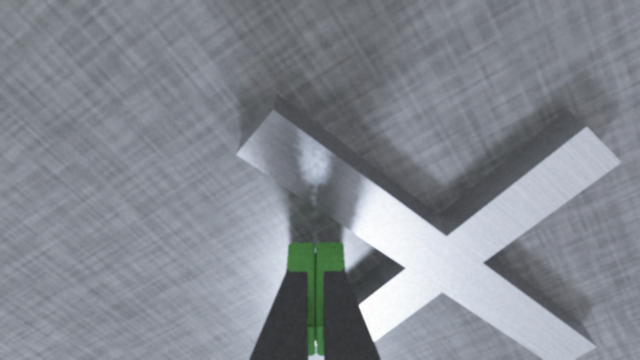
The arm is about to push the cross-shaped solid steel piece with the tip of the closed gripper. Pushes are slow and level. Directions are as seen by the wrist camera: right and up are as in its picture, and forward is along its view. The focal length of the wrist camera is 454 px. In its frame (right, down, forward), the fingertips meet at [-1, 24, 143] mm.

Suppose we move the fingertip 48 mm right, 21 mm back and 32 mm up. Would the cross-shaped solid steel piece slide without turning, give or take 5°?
No.

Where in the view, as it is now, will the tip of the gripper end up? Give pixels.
[493, 149]

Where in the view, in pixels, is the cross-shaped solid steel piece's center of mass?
[440, 253]

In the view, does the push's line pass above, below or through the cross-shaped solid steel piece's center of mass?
Above it

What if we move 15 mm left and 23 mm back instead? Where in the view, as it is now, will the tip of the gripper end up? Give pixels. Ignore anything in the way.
[258, 271]
